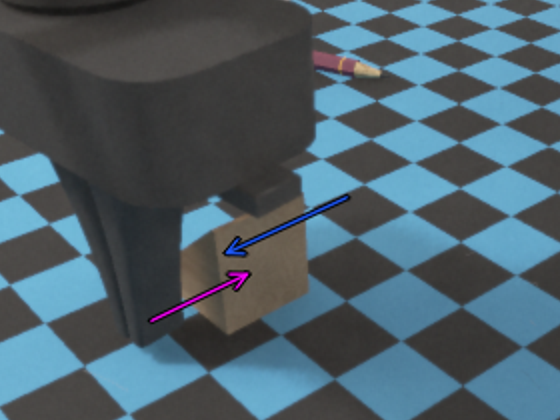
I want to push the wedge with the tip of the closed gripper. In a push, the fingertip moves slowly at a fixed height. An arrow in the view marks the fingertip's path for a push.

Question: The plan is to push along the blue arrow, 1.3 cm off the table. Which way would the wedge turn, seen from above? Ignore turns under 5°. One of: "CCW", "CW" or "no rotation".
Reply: CCW

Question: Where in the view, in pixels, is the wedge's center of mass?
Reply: (238, 259)

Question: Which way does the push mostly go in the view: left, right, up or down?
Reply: left

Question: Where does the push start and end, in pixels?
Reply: From (347, 197) to (226, 253)
